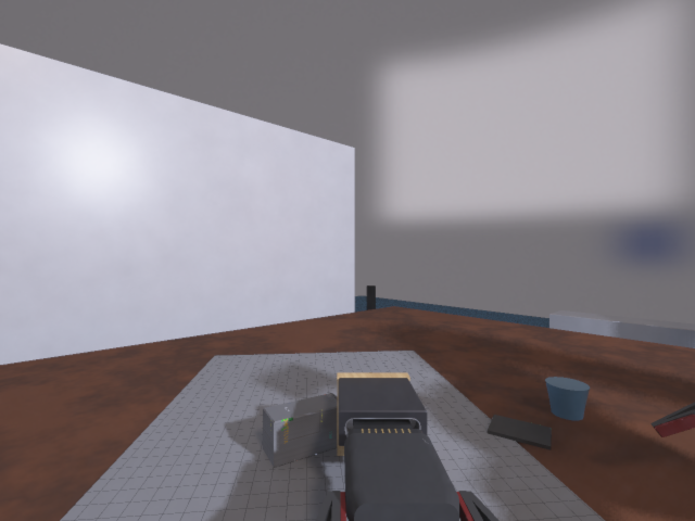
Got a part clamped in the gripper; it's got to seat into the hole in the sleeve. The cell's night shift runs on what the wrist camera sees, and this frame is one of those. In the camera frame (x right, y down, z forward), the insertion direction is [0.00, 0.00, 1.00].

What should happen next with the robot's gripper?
It's lined up and straight, so slide it straight in.

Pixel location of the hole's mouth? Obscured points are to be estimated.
[382, 428]

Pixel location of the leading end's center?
[385, 438]

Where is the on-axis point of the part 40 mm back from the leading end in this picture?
[405, 516]

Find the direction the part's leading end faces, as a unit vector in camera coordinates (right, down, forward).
[0.00, 0.00, 1.00]

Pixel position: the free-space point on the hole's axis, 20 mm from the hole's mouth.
[390, 457]

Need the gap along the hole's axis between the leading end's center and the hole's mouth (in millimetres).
7 mm

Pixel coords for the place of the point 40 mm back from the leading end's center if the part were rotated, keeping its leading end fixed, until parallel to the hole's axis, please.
[405, 516]

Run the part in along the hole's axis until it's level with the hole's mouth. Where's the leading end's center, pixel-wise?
[382, 428]
